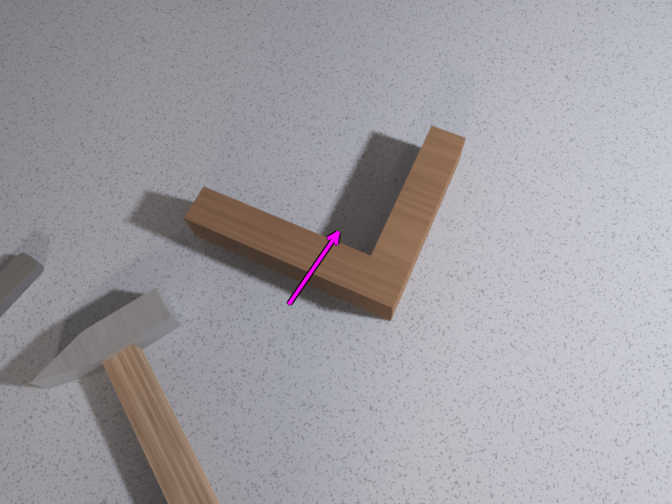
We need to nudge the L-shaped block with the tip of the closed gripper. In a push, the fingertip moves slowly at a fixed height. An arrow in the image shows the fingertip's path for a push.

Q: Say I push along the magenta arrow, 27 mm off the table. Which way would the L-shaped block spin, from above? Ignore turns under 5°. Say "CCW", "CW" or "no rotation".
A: no rotation
